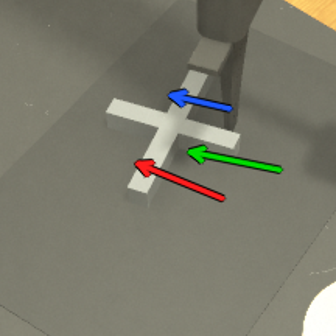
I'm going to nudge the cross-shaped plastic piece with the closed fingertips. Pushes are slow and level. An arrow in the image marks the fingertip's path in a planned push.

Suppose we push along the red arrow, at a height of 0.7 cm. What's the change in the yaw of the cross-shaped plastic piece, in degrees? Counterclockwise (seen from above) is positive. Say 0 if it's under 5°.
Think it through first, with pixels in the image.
The push goes from (222, 198) to (138, 163).
In the image, it goes mostly left.
The center of mass is at (172, 130).
The push's line passes below the center of mass.
Pushing left, below the center of mass, turns it clockwise.
Answer: -18
